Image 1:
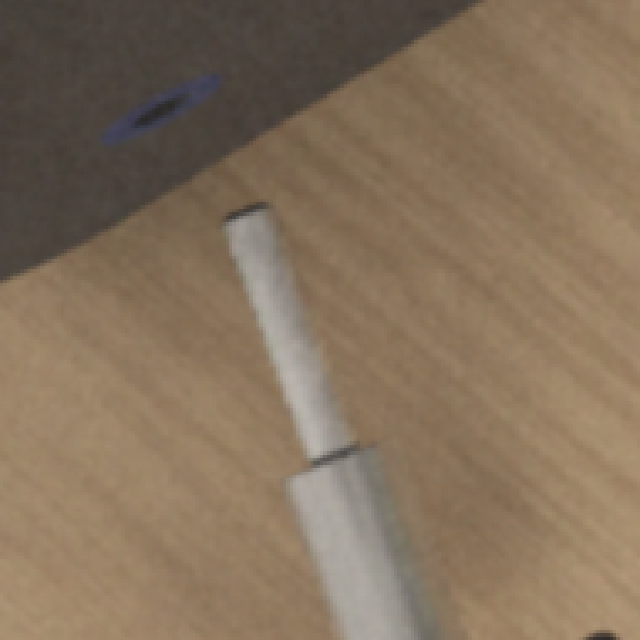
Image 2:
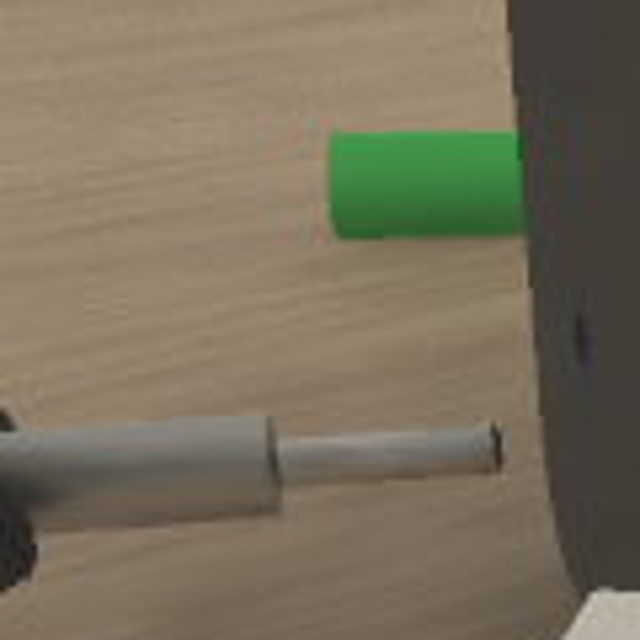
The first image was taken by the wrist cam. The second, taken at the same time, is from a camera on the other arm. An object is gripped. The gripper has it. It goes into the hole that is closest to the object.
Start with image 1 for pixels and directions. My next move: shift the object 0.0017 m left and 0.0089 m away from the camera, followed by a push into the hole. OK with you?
Not yet. That move goes the wrong way. Swing the object's rear end 8 degrees right and 4 degrees towards the camera, pivoting on its tip. Shift the object 0.0017 m left and 0.0089 m towards the camera. Then push it straight in.
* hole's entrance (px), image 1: (161, 109)
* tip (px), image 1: (245, 208)
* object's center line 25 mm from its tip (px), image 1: (373, 557)
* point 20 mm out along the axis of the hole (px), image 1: (309, 380)
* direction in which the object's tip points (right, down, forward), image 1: [-0.35, -0.93, 0.12]
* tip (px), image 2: (501, 448)
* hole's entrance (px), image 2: (581, 338)
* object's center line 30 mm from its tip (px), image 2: (118, 476)
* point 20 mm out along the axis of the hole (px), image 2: (327, 363)
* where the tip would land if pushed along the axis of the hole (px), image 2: (587, 438)
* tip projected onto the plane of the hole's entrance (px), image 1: (196, 119)
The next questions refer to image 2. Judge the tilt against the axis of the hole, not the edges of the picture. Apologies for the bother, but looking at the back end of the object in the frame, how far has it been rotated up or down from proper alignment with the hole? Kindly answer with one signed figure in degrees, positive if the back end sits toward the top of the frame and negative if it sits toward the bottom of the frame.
+2°
